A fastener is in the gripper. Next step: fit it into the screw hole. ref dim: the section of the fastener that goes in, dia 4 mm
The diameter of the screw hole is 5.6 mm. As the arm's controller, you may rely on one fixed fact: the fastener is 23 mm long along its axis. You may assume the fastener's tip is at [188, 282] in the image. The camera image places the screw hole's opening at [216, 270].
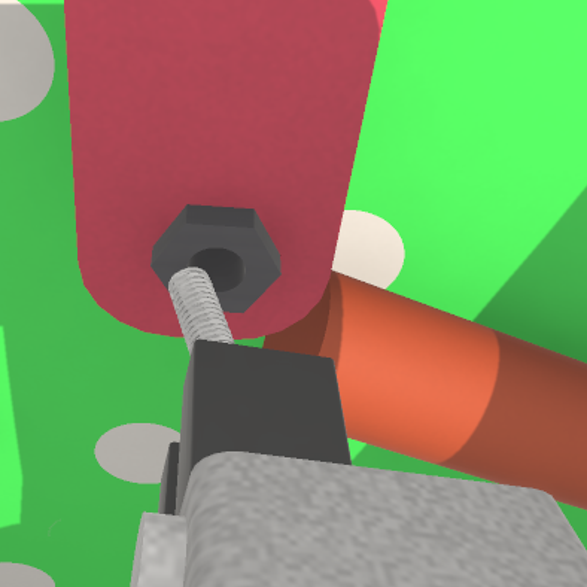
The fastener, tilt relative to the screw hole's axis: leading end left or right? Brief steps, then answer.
Leading end at [188, 282]
10 mm back along its center line: [216, 360]
If it were straight, that would be at [183, 362]
The difference has a component of 32.9 px right
At about 11.97 px/mm, that's 32.9 / 11.97 = 2.7 mm
Its back end leans asin(2.7 / 10) = 16° that way, so its leading end points left
So: left

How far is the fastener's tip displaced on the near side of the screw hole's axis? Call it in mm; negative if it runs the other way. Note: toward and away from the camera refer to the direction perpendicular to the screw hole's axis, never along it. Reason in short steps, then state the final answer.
Leading end at [188, 282], screw hole at [216, 270]
Gap along the axis ≈ 2.3 mm
Pushed straight in, it lands at [189, 266]
Its miss has a component of 3.0 px to the near side
Scale that way ≈ 8.04 px/mm
Offset = 3.0 / 8.04 = 0.4 mm
So: 0.4

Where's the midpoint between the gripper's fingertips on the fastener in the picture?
[241, 424]

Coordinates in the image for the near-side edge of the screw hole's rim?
[217, 247]

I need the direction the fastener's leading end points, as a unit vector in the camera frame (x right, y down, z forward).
[-0.28, -0.66, 0.69]
